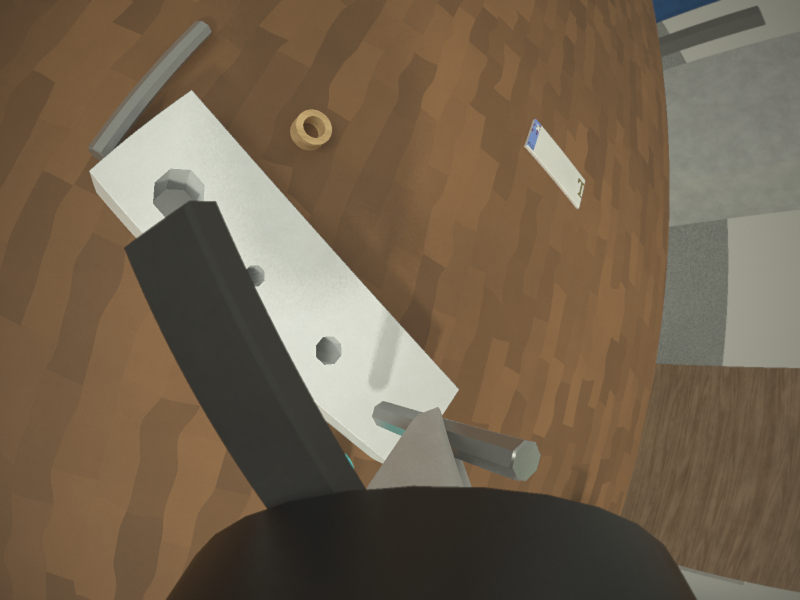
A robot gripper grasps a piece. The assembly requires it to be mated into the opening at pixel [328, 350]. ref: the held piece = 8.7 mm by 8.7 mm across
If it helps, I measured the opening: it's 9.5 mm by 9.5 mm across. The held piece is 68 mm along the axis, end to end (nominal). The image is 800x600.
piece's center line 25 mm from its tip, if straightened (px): (428, 429)
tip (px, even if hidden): (383, 413)
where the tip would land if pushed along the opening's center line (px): (369, 408)
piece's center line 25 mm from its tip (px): (421, 427)
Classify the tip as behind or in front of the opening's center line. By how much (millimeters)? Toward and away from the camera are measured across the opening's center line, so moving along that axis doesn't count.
21.7 mm behind
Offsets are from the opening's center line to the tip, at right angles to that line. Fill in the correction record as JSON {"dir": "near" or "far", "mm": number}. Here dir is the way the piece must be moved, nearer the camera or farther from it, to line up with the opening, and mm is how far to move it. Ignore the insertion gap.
{"dir": "near", "mm": 21.7}
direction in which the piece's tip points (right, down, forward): [-0.47, 0.08, 0.88]
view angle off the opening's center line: 25°
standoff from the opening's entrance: 9.7 mm
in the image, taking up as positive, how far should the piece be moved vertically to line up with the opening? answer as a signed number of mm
+16.0 mm
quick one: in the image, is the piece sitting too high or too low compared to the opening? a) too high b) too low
b
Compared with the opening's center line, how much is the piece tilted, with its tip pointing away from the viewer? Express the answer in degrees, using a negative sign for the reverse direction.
6
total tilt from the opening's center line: 6°
